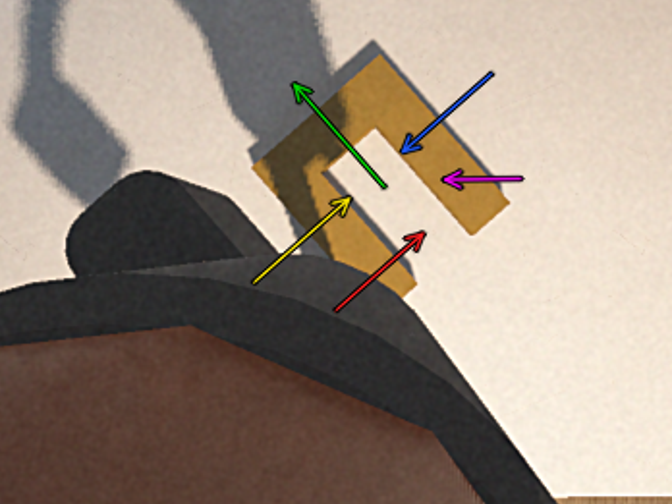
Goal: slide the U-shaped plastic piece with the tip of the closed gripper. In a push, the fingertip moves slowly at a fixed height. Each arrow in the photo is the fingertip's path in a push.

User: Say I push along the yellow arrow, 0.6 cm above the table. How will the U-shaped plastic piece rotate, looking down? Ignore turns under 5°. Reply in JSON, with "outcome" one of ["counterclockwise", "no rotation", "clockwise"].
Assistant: {"outcome": "no rotation"}
